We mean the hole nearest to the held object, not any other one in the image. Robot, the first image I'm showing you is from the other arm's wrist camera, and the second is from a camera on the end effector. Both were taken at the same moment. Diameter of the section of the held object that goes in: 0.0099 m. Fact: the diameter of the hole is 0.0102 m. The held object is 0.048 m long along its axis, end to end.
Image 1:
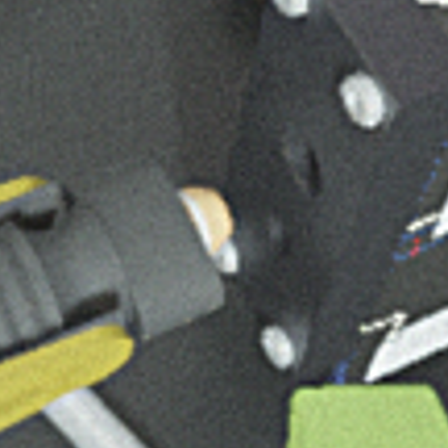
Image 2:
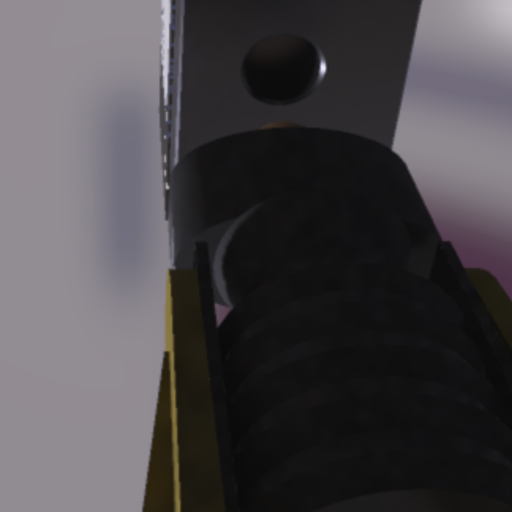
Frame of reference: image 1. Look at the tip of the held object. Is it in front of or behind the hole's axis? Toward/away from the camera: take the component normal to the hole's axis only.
In front
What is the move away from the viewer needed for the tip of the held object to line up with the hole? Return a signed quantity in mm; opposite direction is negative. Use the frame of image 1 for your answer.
2
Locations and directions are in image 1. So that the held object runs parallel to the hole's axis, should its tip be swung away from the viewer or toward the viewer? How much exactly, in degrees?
Toward, 1°
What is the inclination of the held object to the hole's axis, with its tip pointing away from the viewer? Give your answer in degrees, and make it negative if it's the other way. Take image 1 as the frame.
1
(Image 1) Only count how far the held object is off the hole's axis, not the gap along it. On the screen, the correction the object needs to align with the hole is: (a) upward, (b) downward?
(a) upward
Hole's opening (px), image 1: (302, 161)
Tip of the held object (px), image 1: (218, 212)
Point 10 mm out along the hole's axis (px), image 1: (244, 185)
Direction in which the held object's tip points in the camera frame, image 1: [0.90, -0.34, 0.27]
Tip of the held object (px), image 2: (280, 146)
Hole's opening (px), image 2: (283, 70)
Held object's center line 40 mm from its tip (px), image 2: (365, 468)
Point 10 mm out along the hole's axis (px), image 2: (296, 110)
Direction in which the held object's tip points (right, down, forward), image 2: [-0.01, -0.50, 0.86]
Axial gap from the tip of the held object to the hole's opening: 16 mm
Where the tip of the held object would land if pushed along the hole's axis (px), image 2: (261, 76)
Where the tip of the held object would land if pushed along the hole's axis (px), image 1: (312, 173)
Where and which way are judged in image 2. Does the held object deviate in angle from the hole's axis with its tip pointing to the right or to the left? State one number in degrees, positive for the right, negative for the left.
1
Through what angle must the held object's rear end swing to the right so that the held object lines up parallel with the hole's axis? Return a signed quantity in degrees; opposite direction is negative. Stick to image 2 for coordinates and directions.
1
